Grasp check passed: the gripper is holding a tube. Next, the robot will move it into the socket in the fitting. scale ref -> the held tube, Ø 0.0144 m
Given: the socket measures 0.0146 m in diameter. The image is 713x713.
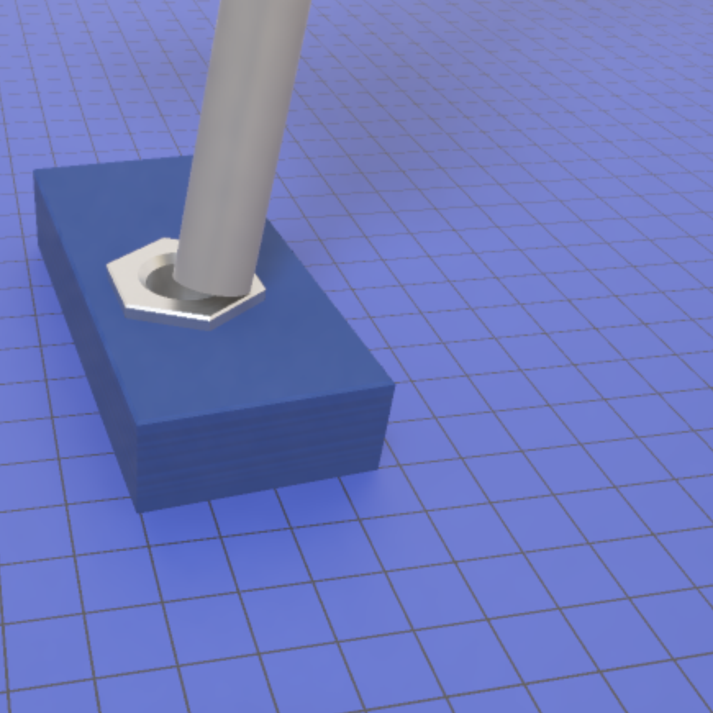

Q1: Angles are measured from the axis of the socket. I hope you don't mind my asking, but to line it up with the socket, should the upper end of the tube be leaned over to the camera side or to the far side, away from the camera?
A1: Camera side
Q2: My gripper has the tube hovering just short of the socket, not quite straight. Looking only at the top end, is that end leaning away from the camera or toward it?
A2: Away from the camera.
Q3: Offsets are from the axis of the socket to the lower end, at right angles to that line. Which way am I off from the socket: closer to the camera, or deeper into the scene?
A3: Closer to the camera.
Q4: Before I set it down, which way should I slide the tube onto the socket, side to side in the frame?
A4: Left
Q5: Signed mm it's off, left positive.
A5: -5.0 mm
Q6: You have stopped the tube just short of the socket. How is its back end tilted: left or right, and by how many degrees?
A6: Right, 8°
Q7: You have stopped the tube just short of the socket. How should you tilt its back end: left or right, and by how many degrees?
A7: Left, 8°
